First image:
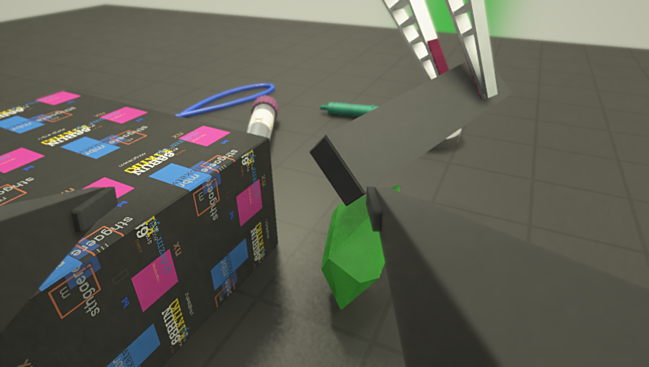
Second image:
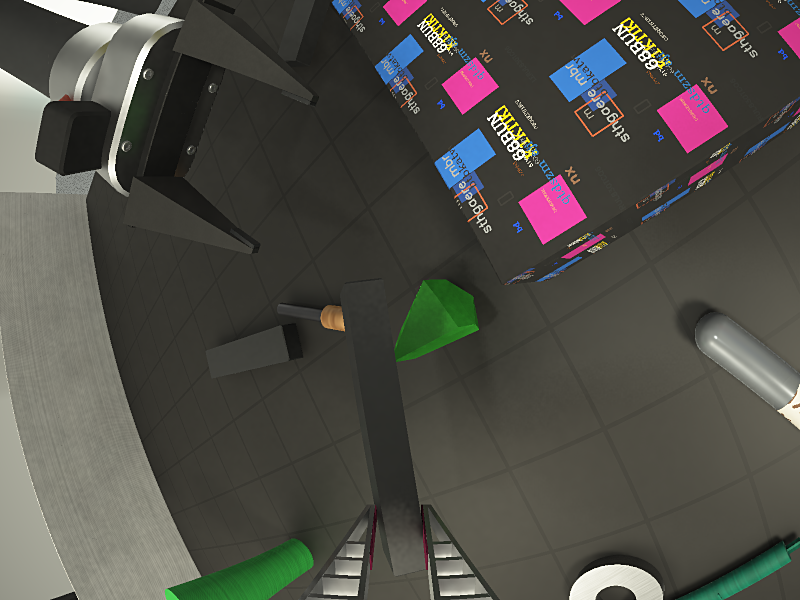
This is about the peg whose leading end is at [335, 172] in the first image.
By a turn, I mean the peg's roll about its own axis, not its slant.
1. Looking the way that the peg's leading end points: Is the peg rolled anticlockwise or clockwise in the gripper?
clockwise

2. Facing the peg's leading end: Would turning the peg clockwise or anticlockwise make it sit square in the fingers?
clockwise

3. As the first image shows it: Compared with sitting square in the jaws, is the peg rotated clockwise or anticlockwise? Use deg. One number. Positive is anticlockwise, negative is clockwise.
12

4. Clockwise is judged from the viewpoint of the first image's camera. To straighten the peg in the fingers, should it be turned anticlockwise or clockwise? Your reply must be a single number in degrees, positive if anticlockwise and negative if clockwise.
-12
